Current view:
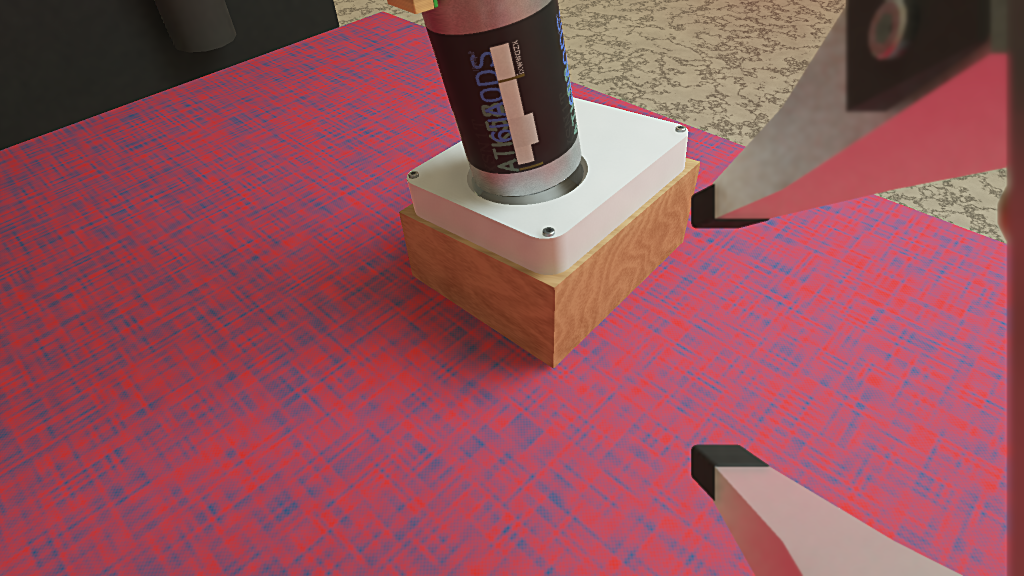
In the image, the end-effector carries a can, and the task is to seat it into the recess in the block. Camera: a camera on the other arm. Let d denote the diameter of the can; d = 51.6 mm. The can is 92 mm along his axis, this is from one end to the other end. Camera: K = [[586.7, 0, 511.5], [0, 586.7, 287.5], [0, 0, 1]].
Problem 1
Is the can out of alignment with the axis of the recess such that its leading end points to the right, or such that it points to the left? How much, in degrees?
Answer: 6 degrees right
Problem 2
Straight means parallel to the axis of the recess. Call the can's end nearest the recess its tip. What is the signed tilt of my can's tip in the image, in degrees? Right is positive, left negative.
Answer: 6°
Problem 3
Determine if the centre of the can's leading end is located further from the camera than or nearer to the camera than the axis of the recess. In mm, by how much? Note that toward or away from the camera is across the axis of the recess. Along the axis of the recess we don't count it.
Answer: 0.5 mm nearer
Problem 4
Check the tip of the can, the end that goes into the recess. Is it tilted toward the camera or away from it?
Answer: Away from it
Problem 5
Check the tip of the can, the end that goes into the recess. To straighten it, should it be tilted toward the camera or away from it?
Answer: Toward the camera
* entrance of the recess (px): (526, 171)
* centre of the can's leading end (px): (527, 165)
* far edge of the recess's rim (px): (524, 144)
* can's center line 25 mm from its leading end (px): (515, 118)
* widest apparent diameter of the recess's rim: 113 px
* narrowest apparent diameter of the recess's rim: 57 px
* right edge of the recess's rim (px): (583, 165)
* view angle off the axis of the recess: 60 degrees
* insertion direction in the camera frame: [0.10, 0.75, 0.65]
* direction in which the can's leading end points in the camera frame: [0.21, 0.70, 0.68]
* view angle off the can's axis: 58 degrees
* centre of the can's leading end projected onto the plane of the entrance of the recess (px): (527, 171)
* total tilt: 7 degrees
